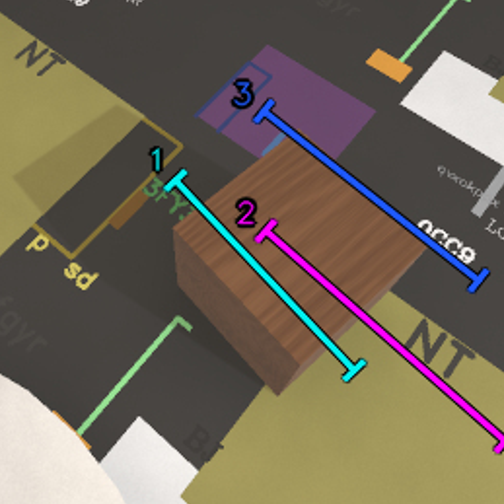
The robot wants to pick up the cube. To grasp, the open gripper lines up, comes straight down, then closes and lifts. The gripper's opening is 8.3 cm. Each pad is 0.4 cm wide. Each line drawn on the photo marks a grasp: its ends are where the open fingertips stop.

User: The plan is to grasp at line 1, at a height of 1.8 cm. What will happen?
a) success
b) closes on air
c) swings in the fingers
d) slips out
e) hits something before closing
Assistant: a
